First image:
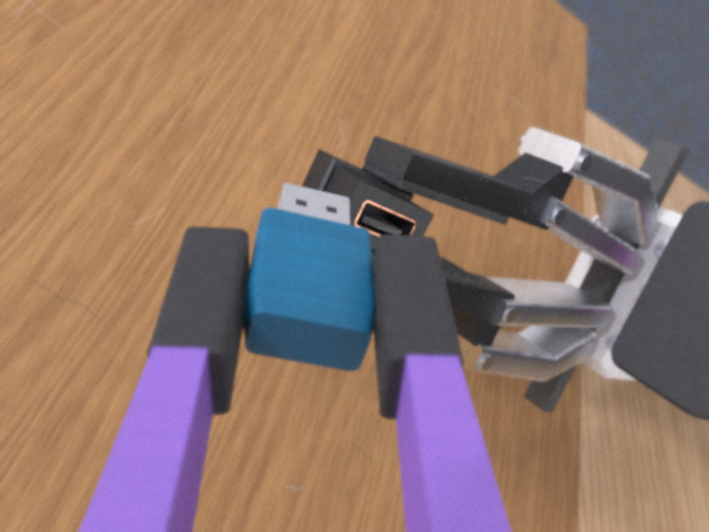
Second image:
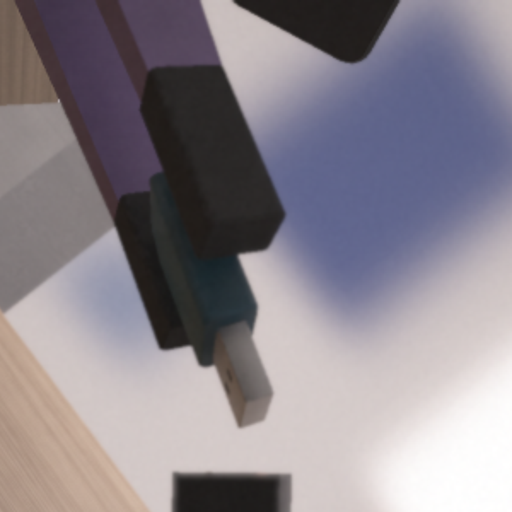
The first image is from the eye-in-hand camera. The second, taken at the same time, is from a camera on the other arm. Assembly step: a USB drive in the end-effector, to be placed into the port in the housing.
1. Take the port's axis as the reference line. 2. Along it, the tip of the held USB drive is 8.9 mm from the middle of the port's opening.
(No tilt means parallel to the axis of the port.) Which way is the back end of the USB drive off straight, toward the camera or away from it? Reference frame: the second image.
Away from the camera, by 13°.
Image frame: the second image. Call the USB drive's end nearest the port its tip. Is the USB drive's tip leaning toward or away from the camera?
It's leaning toward the camera.
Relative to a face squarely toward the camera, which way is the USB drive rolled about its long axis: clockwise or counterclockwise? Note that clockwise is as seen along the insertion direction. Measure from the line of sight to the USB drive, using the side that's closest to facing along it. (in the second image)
counterclockwise
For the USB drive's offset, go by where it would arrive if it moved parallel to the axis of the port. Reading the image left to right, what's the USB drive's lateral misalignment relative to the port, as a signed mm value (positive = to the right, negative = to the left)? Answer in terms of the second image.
+2.2 mm
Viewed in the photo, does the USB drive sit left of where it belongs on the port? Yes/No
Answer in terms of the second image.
No
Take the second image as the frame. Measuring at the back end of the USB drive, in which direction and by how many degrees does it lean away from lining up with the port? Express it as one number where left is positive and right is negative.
+21°
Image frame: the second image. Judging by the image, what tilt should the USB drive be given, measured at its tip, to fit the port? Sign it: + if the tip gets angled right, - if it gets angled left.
-21°
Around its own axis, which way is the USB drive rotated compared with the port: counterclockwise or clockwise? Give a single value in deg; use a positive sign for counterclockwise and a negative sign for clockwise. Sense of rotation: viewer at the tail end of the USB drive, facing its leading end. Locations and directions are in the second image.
15
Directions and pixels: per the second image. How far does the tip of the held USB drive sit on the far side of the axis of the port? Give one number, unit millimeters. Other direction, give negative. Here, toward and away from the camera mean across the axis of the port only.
20.3
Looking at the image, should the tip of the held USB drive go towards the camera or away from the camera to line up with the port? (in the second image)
towards
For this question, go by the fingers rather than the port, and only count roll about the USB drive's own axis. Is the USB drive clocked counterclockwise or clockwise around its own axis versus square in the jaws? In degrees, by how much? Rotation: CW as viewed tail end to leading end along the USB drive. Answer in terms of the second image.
clockwise, 12 degrees
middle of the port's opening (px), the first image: [385, 223]
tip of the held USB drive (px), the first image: [313, 200]
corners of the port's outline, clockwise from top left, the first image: [366, 201], [415, 223], [404, 245], [354, 224]
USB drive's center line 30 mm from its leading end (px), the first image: [309, 308]
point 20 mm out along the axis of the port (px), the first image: [431, 255]
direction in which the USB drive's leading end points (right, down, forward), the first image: [-0.03, -0.59, 0.80]
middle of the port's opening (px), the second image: [237, 473]
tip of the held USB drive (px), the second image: [256, 412]
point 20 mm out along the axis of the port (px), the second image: [240, 307]
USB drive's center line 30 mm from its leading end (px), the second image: [189, 239]
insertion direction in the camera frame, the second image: [-0.01, 1.00, -0.06]
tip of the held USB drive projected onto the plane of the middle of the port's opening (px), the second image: [255, 473]
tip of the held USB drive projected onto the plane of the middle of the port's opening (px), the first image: [299, 188]
